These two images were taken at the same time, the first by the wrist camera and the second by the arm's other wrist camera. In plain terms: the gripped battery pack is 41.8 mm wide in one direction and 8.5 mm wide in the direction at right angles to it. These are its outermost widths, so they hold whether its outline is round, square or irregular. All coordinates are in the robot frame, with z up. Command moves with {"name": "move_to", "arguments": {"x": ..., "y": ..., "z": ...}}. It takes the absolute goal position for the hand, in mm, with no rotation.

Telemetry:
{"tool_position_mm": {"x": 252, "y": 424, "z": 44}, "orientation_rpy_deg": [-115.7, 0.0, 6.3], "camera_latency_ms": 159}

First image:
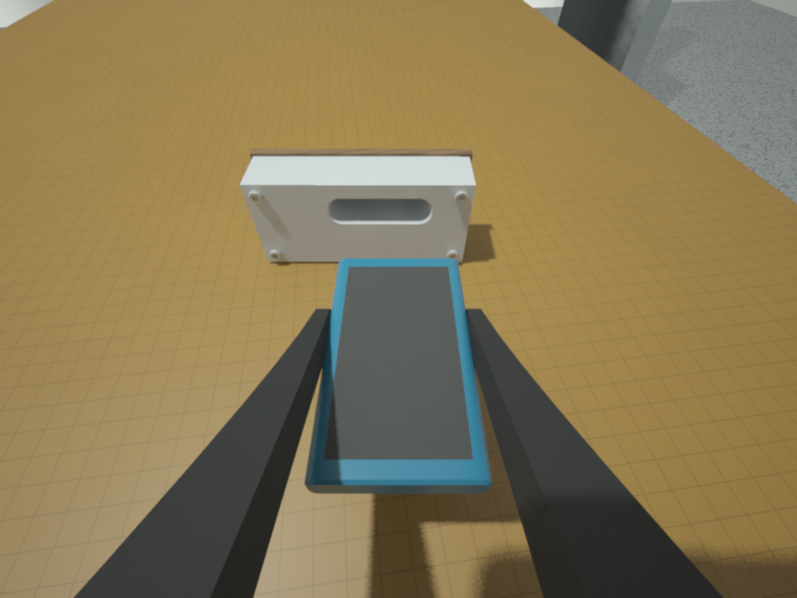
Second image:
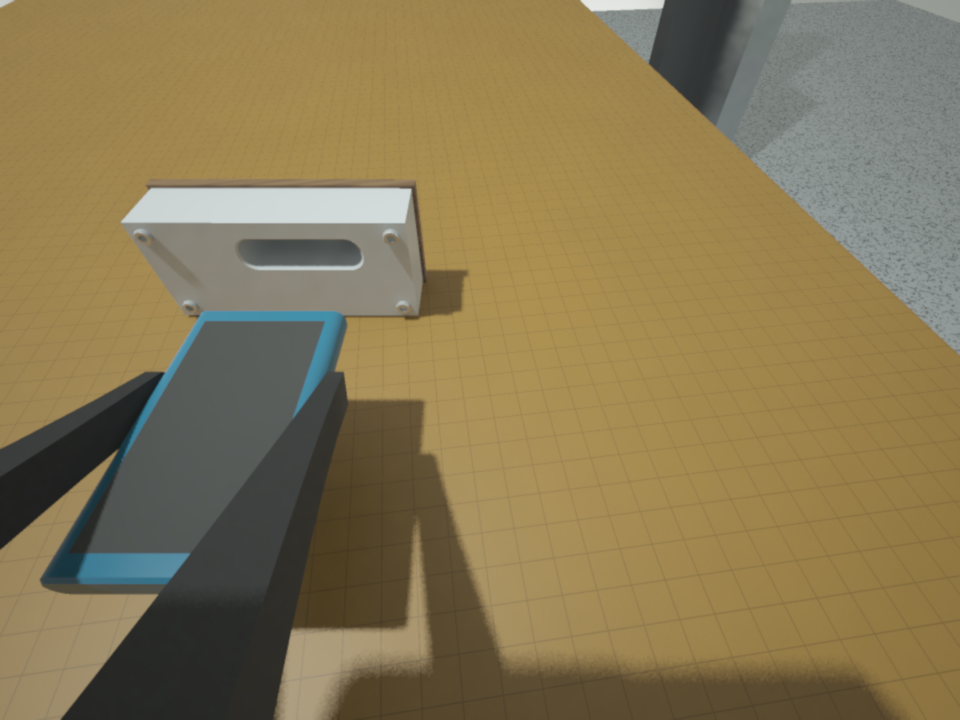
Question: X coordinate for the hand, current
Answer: 252
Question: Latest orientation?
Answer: [-115.7, 0.0, 6.3]
